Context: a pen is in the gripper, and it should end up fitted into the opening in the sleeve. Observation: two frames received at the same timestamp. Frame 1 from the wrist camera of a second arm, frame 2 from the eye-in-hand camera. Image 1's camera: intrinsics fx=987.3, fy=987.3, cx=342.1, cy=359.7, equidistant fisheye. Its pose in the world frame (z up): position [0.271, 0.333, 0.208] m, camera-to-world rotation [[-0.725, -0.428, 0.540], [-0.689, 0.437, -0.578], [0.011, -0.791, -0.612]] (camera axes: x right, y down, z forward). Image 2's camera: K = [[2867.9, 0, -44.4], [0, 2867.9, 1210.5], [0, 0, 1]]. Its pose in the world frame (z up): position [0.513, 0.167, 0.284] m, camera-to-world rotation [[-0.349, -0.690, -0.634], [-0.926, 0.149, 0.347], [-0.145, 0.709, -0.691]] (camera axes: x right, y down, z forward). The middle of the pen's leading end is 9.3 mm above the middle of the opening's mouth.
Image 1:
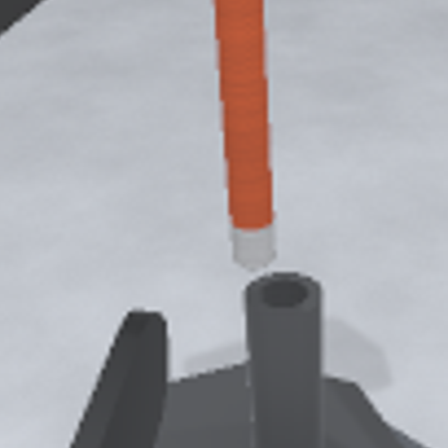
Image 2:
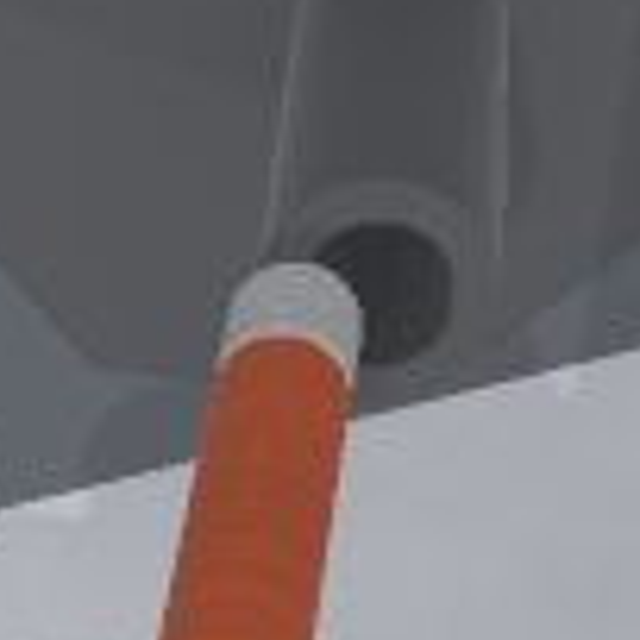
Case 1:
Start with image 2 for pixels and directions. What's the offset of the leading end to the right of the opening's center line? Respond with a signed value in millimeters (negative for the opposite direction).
-5.8
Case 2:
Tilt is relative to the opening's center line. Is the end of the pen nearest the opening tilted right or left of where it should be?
right
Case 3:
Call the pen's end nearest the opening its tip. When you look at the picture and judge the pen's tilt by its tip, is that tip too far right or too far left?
The tip is too far right.
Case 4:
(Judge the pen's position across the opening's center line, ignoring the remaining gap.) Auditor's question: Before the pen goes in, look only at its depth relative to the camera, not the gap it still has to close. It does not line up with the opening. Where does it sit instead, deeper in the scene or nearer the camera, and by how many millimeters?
Nearer the camera, 2.7 mm
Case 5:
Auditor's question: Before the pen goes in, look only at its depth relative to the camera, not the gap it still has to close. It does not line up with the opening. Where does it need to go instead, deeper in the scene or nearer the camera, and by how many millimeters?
Deeper in the scene, 2.7 mm
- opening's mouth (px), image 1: (283, 293)
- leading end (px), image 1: (254, 259)
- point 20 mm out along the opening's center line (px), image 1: (281, 218)
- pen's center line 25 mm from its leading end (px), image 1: (248, 163)
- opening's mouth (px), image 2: (377, 296)
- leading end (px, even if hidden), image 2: (296, 317)
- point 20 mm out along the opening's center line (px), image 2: (365, 433)
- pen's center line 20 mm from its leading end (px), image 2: (268, 467)
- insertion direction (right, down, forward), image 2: [0.14, -0.71, 0.69]
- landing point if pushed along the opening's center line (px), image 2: (304, 256)
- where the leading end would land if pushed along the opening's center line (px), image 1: (256, 293)
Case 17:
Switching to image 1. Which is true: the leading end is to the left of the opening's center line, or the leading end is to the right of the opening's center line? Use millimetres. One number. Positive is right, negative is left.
-6.4
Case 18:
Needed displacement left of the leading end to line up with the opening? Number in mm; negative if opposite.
-6.4
